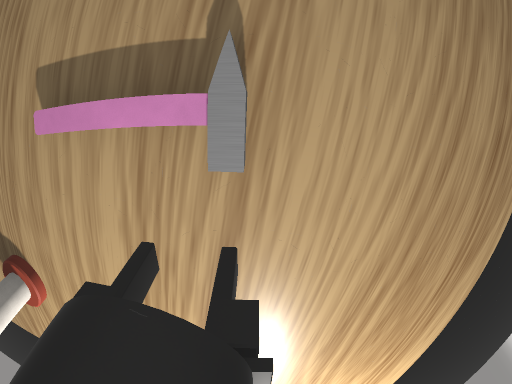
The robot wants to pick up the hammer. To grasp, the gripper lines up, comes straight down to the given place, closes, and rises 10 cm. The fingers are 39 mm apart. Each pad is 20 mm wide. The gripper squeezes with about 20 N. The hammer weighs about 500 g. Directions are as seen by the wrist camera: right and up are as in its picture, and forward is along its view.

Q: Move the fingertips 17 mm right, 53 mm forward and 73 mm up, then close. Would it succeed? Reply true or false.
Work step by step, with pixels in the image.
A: Open fingertips: [203, 146] and [253, 147]
Their height above the table: 13 mm
Way in: clear.
The fingers overlap it by 14 mm from their tips.
Width at the pads: 26 mm
Once gripped, the pads press on it head-on.
Weight: about 500 g
Center of mass: [214, 113], 28 mm horizontally from the middle of where it's gripped
The pads can hold that.
Answer: true
